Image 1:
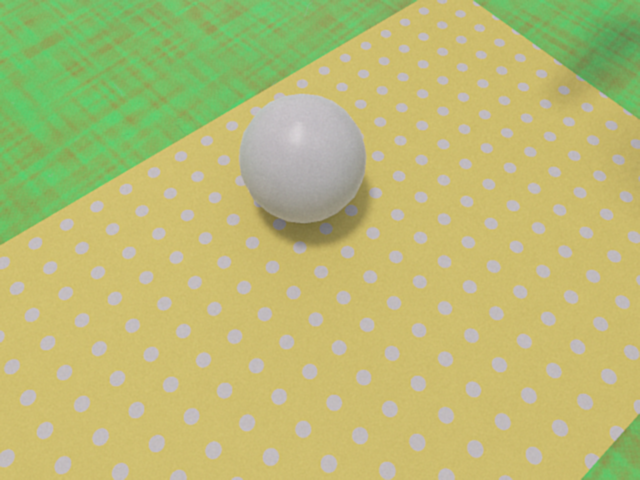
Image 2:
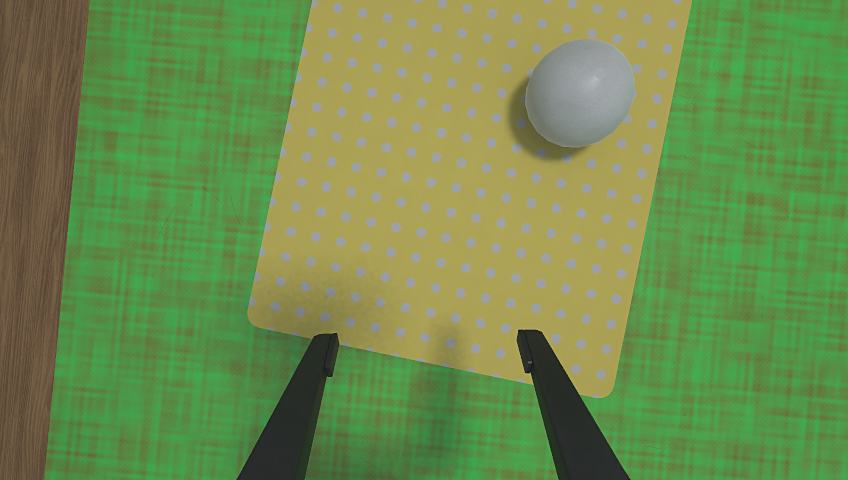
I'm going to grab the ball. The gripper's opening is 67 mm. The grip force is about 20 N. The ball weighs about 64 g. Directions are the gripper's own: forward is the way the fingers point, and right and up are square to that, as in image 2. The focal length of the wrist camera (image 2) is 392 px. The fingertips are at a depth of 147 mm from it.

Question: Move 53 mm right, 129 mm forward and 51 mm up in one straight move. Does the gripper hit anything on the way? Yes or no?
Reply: Yes

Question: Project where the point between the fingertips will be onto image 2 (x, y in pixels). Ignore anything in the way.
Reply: (516, 100)

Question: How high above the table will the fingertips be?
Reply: 34 mm

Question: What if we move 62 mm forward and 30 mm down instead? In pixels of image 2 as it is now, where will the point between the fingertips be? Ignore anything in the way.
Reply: (426, 286)

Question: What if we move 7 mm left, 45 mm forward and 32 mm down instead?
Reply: (413, 310)
